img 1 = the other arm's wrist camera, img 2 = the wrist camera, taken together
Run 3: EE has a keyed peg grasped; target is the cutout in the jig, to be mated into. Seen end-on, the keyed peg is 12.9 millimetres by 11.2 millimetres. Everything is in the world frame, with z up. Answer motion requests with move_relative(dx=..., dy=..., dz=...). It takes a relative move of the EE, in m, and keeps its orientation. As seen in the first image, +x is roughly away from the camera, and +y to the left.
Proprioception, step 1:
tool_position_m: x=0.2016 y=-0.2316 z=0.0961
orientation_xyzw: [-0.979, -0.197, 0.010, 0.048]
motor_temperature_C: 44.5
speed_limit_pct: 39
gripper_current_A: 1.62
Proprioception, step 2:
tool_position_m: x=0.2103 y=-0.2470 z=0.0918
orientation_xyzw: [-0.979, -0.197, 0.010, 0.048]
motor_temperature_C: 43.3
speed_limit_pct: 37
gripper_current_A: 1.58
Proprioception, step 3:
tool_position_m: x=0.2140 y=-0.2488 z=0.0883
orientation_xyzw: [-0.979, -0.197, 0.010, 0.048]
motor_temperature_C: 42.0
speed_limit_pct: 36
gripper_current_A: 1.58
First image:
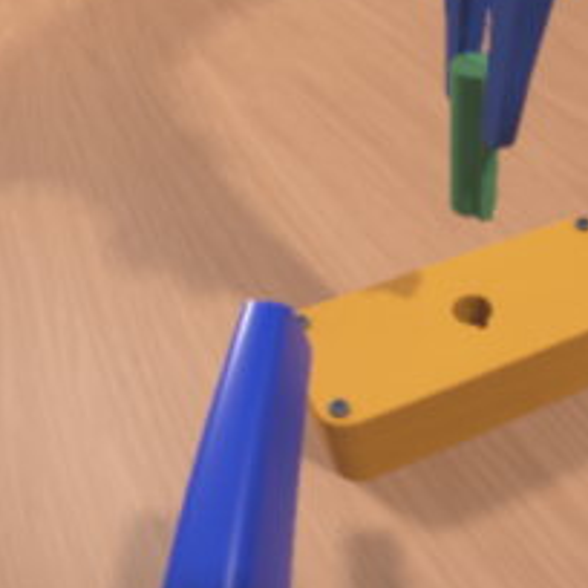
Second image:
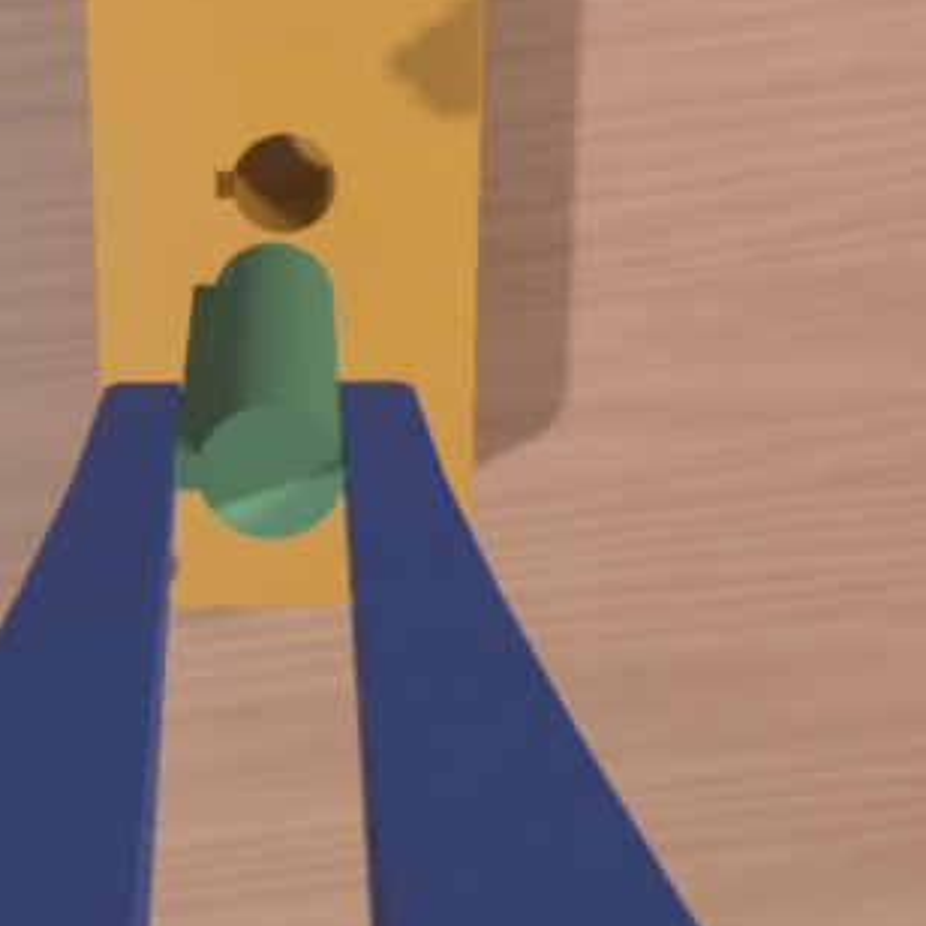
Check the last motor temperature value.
42.0 C
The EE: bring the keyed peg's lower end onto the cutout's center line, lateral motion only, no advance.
move_relative(dx=0.0013, dy=0.0002, dz=0.0000)
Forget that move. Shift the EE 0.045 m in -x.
move_relative(dx=-0.0450, dy=0.0000, dz=0.0000)
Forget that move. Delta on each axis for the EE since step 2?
x=0.0037 y=-0.0018 z=-0.0035
